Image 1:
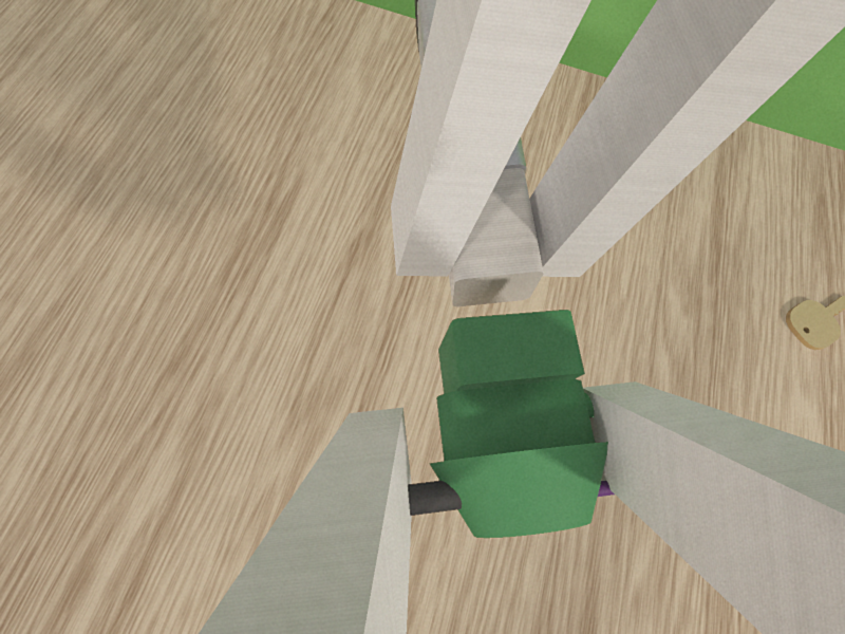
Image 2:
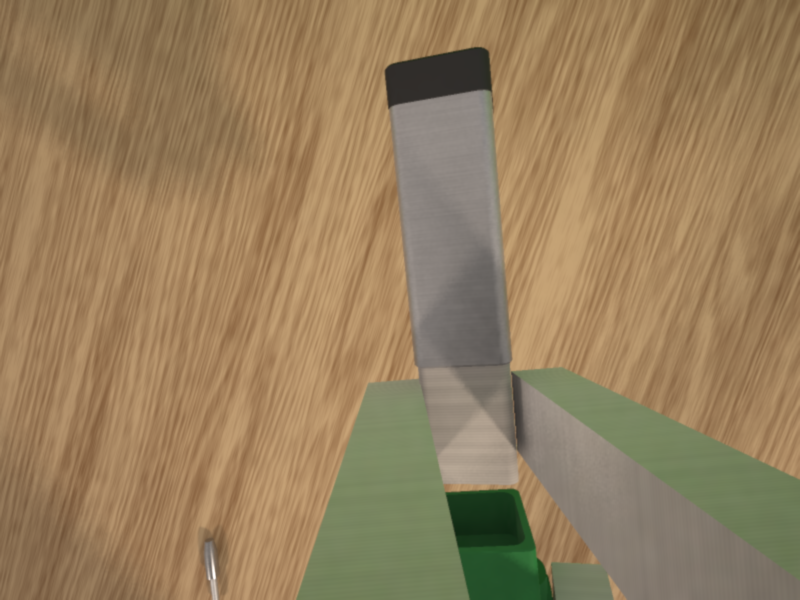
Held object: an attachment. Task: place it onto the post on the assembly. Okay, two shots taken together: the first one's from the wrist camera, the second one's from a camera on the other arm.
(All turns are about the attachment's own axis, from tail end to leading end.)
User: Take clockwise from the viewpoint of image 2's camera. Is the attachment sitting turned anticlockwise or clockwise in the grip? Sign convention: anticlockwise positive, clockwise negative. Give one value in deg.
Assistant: 7
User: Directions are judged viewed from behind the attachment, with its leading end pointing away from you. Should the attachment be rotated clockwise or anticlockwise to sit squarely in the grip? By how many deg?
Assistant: Anticlockwise, 7°
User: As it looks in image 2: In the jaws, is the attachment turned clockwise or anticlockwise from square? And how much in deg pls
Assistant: Anticlockwise, 7°
